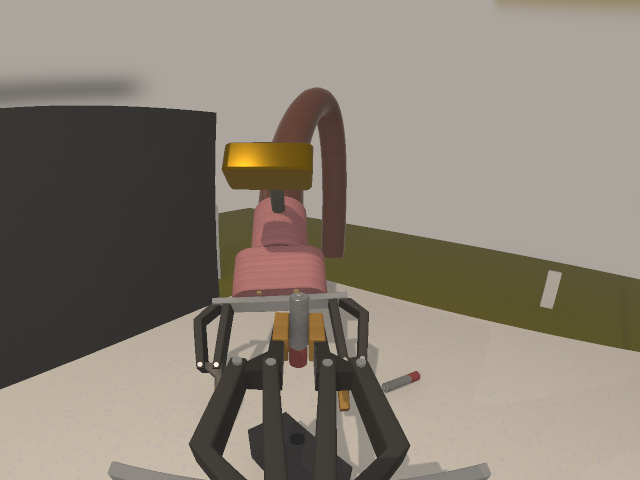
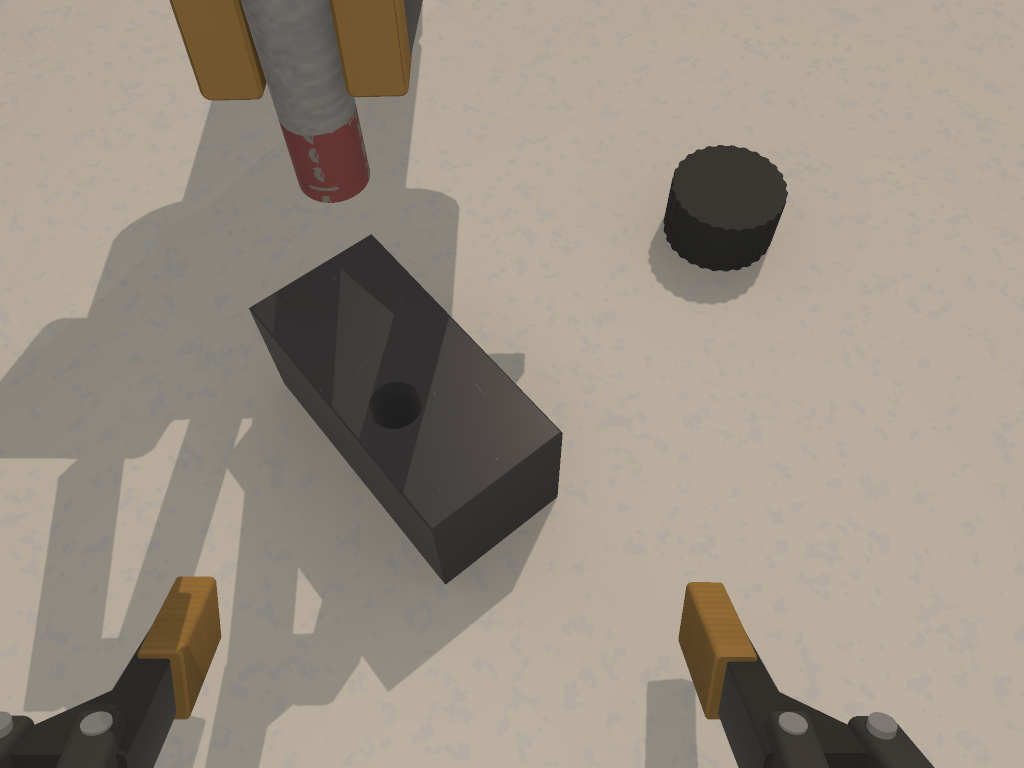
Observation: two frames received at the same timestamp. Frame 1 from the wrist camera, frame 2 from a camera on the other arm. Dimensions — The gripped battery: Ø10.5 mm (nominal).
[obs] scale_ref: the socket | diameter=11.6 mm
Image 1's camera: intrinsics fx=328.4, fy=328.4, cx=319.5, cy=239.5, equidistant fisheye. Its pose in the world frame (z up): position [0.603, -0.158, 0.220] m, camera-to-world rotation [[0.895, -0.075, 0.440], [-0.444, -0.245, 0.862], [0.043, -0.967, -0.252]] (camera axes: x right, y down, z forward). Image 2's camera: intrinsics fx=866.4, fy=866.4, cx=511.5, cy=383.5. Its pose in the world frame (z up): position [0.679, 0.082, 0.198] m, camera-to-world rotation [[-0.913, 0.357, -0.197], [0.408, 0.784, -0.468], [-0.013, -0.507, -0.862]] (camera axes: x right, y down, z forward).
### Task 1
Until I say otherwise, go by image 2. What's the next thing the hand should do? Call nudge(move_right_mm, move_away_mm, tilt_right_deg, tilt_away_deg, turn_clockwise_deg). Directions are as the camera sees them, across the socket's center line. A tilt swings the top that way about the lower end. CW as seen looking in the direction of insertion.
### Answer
nudge(0.1, 0.1, 0, 0, 0)
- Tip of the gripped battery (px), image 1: (298, 363)
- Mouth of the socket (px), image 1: (297, 438)
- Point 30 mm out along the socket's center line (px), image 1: (297, 409)
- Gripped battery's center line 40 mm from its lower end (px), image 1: (299, 302)
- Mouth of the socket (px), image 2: (395, 405)
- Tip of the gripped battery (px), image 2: (334, 177)
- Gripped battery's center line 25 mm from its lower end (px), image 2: (296, 31)
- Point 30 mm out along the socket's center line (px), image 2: (374, 326)
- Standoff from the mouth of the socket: 68.9 mm
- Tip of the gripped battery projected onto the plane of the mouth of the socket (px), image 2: (395, 405)
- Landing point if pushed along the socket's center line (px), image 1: (297, 438)
